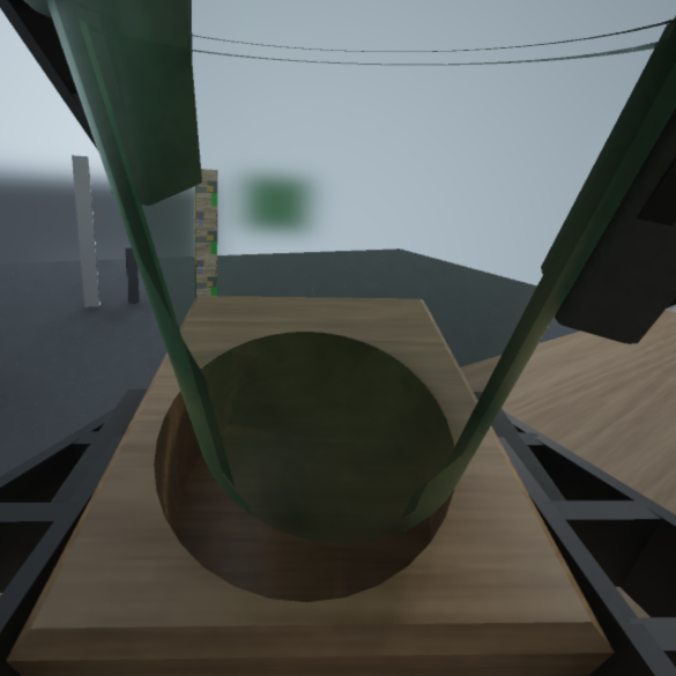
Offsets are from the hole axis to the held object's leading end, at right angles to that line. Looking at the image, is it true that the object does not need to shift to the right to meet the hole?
Yes
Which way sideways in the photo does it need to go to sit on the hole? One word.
left
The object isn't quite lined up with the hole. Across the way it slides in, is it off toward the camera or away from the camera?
away
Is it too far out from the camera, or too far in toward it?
Too far out from the camera, 2.3 mm.
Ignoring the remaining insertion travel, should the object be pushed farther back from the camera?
No.
